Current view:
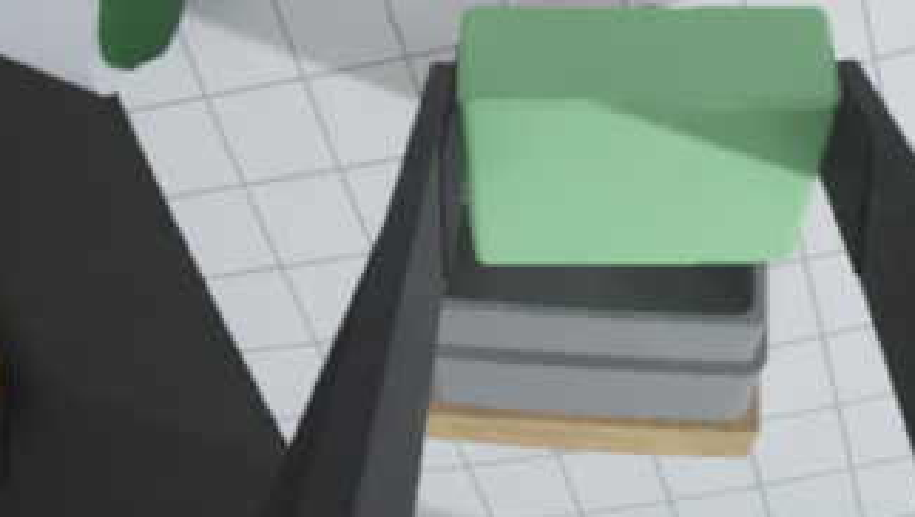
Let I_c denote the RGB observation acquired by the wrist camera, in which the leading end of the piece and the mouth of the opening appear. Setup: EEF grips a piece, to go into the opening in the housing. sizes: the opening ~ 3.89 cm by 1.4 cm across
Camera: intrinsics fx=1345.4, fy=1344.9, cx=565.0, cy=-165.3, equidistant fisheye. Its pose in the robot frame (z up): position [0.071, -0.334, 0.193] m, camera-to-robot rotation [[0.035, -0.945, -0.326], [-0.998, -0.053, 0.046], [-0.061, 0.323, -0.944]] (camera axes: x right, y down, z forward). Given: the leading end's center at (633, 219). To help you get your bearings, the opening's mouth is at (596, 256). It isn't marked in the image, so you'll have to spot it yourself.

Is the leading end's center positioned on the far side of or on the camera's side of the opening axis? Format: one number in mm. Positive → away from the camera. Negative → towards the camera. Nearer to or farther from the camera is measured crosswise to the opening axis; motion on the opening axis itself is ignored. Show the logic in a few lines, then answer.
Leading end at (633, 219), opening at (596, 256)
Gap along the axis ≈ 6.3 mm
Pushed straight in, it lands at (631, 240)
Its miss has a component of 18.4 px away from the camera
Scale that way ≈ 7.38 px/mm
Offset = 18.4 / 7.38 = 2.5 mm
Answer: 2.5

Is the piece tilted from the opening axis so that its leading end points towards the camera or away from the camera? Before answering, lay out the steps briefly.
If it were straight, the piece would be seen about 24° from end-on
It's seen about 29° from end-on
Its rear end leans 29 - 24 = 5° away from the camera, so its leading end points towards the camera
Answer: towards

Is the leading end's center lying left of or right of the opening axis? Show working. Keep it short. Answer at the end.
Leading end at (633, 219), opening at (596, 256)
Gap along the axis ≈ 6.3 mm
Pushed straight in, it lands at (631, 240)
Its miss has a component of 33.2 px right
Scale that way ≈ 8.15 px/mm
Offset = 33.2 / 8.15 = 4.1 mm
Answer: right

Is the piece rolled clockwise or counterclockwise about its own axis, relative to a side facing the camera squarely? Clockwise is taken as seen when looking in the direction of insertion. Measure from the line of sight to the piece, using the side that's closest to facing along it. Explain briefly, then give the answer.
Across its leading end, its midline runs from (482, 219) to (783, 217)
Square to the camera, that would run from (483, 204) to (783, 231)
So it's rolled about 6° counterclockwise
Answer: counterclockwise

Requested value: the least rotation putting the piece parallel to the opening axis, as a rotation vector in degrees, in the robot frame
[0, -5, 0]

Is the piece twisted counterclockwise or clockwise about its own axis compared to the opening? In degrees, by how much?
4 deg counterclockwise

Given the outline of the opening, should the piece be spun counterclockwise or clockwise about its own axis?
clockwise

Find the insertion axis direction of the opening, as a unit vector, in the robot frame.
[-0.86, 0.00, -0.51]

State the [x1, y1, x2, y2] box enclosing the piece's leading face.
[480, 177, 787, 260]

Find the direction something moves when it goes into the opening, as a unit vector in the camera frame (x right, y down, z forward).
[0.00, 0.65, 0.76]

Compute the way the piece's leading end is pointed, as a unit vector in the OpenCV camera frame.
[0.00, 0.71, 0.71]

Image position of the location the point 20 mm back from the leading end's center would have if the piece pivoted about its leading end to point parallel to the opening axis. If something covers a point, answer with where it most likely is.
(641, 143)
